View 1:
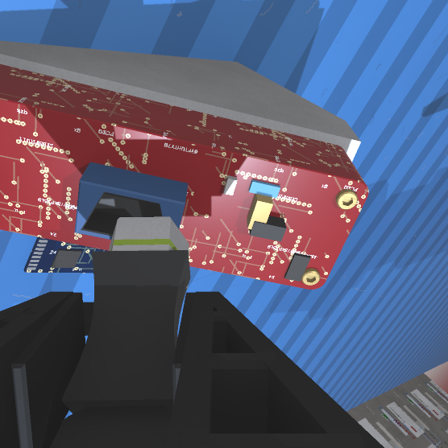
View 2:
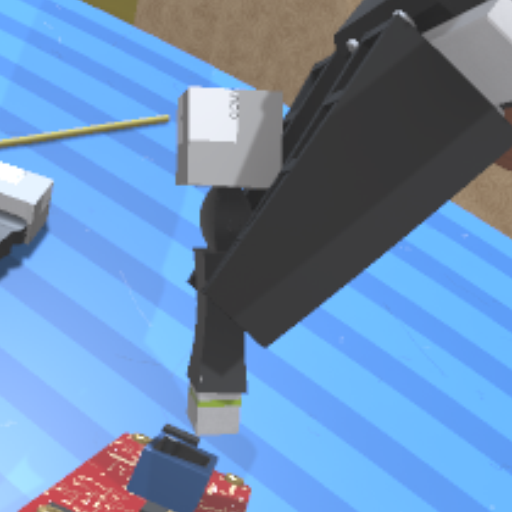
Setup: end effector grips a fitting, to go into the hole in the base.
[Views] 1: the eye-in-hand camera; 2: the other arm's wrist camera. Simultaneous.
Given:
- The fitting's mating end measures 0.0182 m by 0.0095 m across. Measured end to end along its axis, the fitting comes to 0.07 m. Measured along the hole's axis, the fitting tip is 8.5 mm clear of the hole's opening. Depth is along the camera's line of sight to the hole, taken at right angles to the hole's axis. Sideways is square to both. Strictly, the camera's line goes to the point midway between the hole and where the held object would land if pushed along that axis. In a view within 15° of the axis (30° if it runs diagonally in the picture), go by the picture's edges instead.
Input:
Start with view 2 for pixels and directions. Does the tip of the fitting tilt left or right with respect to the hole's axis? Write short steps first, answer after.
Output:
Tip at x=212, y=426
50 mm back along its center line: x=225, y=190
If it were straight, that would be at x=299, y=207
The difference has a component of 74.8 px left
At about 4.75 px/mm, that's 74.8 / 4.75 = 15.7 mm
Its rear end leans asin(15.7 / 50) = 18° that way, so its tip points right
=> right

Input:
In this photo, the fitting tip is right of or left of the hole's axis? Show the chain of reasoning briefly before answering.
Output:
Tip at x=212, y=426, hole at x=183, y=451
Gap along the axis ≈ 8.5 mm
Pushed straight in, it lands at x=197, y=462
Its miss has a component of 16.7 px right
Scale that way ≈ 4.53 px/mm
Offset = 16.7 / 4.53 = 3.7 mm
=> right

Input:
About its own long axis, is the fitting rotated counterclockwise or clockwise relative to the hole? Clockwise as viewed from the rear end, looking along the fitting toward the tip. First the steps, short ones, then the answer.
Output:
Across its tip, its midline runs from x=192, y=426 to x=233, y=427
Matched to the hole, that would run from x=192, y=424 to x=233, y=428
So it's rolled about 14° counterclockwise
=> counterclockwise

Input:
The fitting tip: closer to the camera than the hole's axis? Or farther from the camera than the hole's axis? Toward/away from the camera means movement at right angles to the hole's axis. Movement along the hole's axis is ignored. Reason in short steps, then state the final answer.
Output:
View 2: tip at x=212, y=426, hole at x=183, y=451
View 1: tip at x=147, y=229, hole at x=128, y=218
Let g be the gap along the axis, d the offset away from view 2's camera, and s the offset to the right in view 2
s ≈ 3.7 mm
In view 2 it looks 7.3 mm out along the axis: 0.98 g + 0.18 d = 7.3
In view 1 it looks 4.6 mm across the axis (right is positive): -0.99 d - 0.16 s = 4.6
Solving: g = 8.4 mm, d = -5.2 mm
=> closer
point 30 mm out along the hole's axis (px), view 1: x=99, y=307
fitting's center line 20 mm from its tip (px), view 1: x=138, y=312
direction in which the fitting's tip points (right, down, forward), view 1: [-0.02, -0.77, 0.64]
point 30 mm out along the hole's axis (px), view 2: x=236, y=325
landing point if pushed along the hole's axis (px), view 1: x=152, y=209

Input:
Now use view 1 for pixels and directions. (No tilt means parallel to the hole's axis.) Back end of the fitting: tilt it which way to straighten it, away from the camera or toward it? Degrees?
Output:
Toward the camera, 18°
